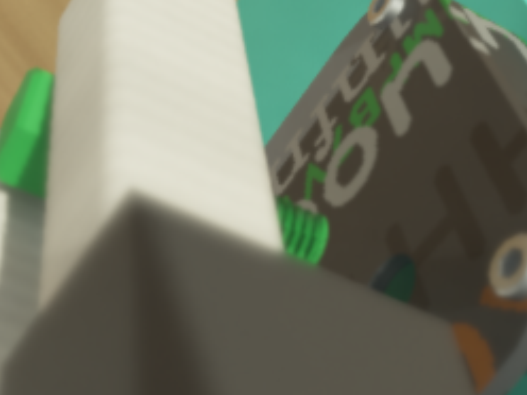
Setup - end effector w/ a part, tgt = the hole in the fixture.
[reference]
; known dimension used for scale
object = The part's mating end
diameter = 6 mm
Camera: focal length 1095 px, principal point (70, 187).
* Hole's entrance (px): (388, 291)
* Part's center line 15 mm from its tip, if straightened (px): (158, 176)
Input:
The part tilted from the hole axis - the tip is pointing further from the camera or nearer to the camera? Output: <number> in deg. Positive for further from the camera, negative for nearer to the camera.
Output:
-2
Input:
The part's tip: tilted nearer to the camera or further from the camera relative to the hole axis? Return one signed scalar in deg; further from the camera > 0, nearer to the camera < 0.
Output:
-2
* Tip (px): (309, 247)
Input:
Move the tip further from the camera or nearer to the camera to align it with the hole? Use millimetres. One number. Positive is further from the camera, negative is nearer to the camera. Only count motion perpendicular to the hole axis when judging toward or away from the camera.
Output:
-3.2
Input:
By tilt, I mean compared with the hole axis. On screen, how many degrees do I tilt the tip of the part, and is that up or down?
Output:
2°, down
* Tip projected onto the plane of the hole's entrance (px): (374, 277)
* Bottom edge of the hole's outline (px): (370, 328)
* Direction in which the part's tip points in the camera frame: [0.90, 0.38, 0.19]
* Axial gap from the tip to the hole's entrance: 6.7 mm
